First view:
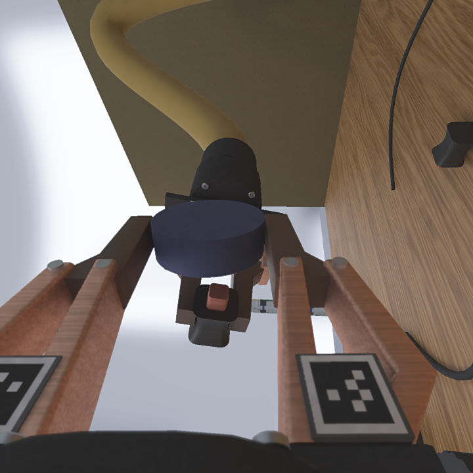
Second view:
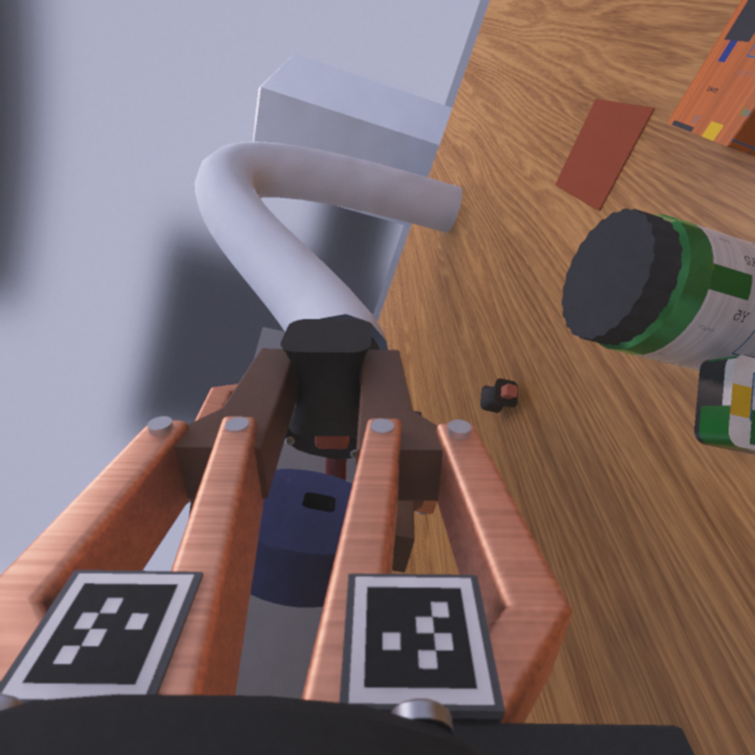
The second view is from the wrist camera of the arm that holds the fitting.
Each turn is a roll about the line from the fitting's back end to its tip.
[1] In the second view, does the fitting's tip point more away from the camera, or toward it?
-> away
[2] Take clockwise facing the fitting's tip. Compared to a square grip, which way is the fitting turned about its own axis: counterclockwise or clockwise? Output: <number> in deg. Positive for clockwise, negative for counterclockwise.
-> 0
